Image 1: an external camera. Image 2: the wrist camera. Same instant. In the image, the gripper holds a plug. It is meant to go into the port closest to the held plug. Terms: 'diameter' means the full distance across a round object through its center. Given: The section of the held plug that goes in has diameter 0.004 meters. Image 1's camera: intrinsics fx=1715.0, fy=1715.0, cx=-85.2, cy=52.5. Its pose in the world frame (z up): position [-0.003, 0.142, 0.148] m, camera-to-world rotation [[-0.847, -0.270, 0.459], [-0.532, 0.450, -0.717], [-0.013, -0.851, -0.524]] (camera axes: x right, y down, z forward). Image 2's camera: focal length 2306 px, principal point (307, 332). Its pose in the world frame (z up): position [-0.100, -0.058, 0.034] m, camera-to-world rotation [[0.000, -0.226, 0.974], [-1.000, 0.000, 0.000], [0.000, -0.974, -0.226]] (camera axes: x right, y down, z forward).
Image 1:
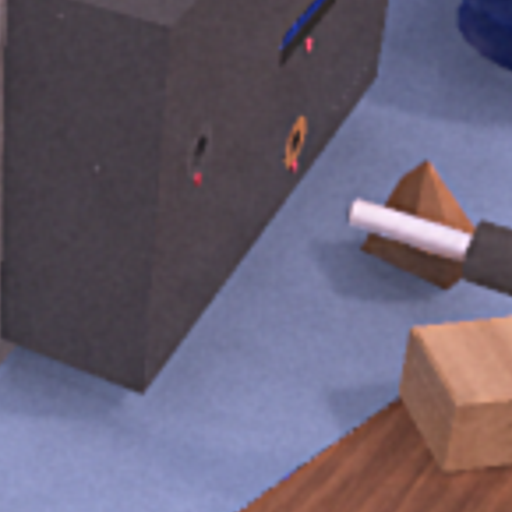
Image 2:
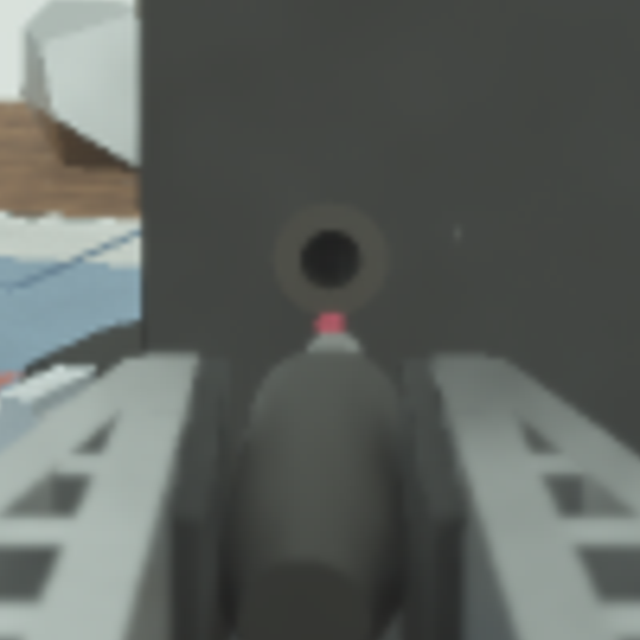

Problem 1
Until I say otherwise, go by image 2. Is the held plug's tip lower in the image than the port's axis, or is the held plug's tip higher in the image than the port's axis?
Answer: lower

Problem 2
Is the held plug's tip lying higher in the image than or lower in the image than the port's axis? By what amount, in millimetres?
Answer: 2.0 mm lower

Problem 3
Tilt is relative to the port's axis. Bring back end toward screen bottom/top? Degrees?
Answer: Toward screen bottom, 2°

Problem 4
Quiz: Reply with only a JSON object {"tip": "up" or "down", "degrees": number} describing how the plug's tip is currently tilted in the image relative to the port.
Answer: {"tip": "down", "degrees": 2}

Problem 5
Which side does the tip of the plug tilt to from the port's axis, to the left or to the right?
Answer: right

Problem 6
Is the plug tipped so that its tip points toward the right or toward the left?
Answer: Its tip points toward the right.
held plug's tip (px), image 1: (351, 211)
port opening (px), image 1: (199, 150)
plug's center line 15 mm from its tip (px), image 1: (452, 243)
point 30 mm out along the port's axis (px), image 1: (392, 212)
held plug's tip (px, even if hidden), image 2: (334, 358)
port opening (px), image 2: (330, 259)
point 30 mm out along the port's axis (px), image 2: (335, 350)
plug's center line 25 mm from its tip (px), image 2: (324, 449)
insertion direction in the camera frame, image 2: [0.00, -0.23, 0.97]
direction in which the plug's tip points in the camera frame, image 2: [0.04, -0.20, 0.98]
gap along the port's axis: 24.1 mm
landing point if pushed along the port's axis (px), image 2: (330, 285)
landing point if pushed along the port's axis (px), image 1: (198, 161)
